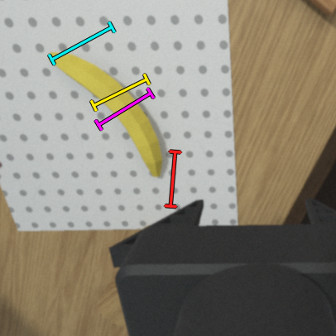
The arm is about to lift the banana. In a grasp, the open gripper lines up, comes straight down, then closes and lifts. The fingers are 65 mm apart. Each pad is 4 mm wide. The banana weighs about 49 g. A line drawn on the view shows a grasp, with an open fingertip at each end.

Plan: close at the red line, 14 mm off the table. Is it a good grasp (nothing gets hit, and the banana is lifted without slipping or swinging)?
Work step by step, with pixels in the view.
Open fingertips: (170, 206) and (175, 151)
Way in: clear.
Between the pads: nothing. They close 14 mm to the side of it.
Answer: No.
